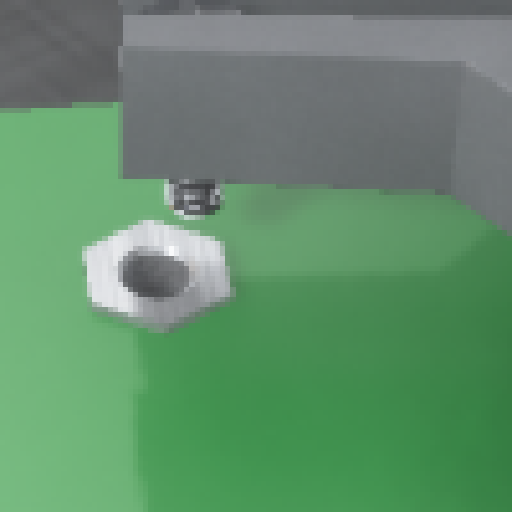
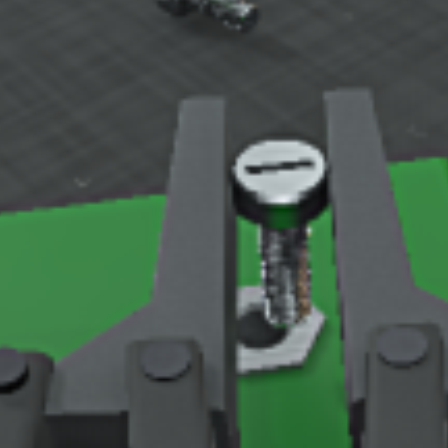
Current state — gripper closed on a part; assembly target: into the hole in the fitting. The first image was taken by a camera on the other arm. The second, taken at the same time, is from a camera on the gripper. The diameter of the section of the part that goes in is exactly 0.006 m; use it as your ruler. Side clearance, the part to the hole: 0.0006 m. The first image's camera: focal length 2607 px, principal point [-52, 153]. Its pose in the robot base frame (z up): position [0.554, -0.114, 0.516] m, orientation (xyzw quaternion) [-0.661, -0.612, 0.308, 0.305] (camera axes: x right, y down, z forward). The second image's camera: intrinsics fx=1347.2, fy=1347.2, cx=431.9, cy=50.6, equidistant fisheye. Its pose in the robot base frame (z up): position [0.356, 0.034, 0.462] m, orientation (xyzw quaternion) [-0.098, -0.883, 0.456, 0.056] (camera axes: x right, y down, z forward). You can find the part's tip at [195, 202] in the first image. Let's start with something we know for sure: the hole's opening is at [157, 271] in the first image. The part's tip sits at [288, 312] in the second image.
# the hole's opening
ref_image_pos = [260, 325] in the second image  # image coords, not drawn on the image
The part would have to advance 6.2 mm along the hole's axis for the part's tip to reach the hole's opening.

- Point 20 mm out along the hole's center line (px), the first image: [160, 120]
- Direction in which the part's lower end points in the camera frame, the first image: [0.07, 0.79, 0.61]
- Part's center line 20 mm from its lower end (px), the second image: [281, 185]
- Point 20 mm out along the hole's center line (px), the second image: [247, 210]
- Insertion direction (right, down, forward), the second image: [-0.01, 0.82, 0.58]
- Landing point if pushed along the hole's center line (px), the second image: [291, 345]
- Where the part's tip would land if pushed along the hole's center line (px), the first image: [193, 247]
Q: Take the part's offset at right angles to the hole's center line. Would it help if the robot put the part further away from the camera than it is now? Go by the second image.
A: Yes
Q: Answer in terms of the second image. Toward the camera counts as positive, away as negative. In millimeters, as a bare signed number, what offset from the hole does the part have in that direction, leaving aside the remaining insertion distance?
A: 4.1
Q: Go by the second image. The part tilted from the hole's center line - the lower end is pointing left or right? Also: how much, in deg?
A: Left, 1 degree
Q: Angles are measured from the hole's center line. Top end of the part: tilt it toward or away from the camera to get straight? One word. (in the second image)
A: toward
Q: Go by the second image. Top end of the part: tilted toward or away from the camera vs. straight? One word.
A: away
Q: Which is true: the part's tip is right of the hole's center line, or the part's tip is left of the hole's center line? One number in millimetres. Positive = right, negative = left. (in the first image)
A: +3.8
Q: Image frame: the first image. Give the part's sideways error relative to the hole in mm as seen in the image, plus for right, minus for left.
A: +3.8 mm
